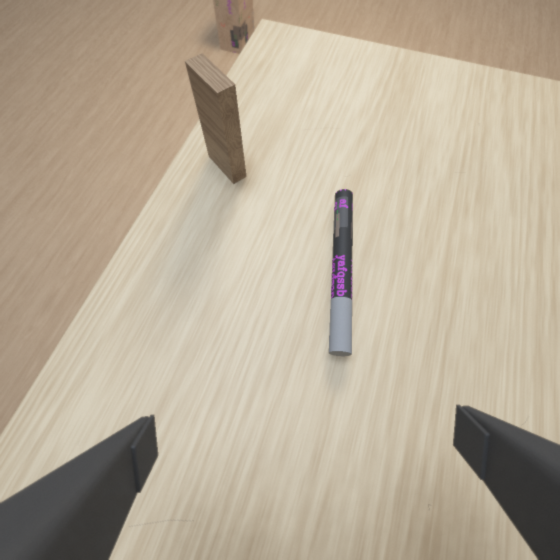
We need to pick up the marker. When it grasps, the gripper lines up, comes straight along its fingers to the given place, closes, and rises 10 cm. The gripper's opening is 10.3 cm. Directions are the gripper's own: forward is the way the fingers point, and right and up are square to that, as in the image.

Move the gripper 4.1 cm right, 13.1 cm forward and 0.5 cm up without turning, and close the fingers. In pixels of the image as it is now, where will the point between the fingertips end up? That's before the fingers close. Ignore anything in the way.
[343, 309]

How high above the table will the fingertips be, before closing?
1.2 cm

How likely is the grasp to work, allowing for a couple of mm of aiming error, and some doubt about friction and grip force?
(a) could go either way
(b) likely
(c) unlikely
b

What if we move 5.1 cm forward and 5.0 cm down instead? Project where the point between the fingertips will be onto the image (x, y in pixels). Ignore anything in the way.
[297, 455]

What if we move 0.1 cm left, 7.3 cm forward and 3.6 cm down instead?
[292, 406]

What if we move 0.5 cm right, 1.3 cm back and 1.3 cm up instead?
[327, 416]

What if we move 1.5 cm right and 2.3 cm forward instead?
[336, 394]

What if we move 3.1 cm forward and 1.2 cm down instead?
[299, 410]

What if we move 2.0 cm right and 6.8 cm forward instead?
[329, 350]

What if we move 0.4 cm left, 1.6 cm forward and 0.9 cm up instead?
[291, 383]

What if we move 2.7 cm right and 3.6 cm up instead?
[388, 327]
